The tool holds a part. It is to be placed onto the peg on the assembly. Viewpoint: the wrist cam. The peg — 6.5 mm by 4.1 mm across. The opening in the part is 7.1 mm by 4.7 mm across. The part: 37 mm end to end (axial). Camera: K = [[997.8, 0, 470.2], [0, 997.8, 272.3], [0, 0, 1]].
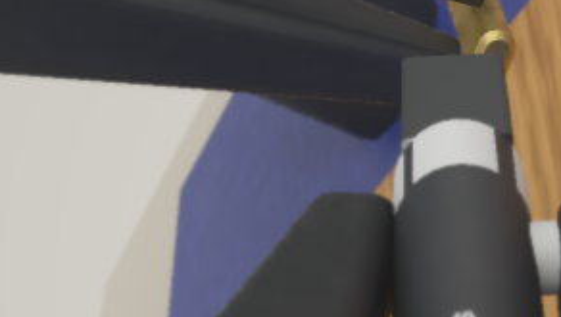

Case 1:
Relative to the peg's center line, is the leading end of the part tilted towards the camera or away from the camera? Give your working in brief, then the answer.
If it were straight, the part would be seen about 28° from end-on
It's seen about 35° from end-on
Its tail end leans 35 - 28 = 7° away from the camera, so its leading end points towards the camera
Final answer: Towards

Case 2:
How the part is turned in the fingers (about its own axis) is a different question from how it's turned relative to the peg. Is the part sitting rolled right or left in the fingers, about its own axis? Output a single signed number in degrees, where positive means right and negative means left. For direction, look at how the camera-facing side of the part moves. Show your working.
Across its leading end, its midline runs from (405, 109) to (503, 104)
Square in the fingers, that would run from (405, 107) to (503, 105)
So it's rolled about 2° left
Final answer: -2

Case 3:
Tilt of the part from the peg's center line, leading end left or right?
Right

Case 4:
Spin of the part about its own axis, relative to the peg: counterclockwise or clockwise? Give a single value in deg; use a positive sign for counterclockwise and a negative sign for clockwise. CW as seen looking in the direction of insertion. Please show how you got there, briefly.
Across its leading end, its midline runs from (405, 109) to (503, 104)
Matched to the peg, that would run from (408, 93) to (500, 120)
So it's rolled about 23° counterclockwise
Final answer: 23

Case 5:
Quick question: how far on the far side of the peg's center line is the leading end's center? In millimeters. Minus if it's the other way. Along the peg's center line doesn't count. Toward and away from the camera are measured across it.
-2.3

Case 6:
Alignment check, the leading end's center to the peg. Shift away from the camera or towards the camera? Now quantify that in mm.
Away, 2.3 mm

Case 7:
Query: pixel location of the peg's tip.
(493, 62)

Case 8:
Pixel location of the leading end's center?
(454, 106)

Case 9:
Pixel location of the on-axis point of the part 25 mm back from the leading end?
(466, 297)

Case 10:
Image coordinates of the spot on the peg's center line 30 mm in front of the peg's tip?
(548, 220)

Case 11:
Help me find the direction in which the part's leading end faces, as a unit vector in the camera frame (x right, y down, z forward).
[-0.05, -0.70, 0.71]

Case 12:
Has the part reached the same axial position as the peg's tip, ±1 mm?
No

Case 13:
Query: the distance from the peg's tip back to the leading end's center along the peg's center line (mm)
11.1 mm

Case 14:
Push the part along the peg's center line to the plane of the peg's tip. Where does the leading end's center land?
(442, 57)
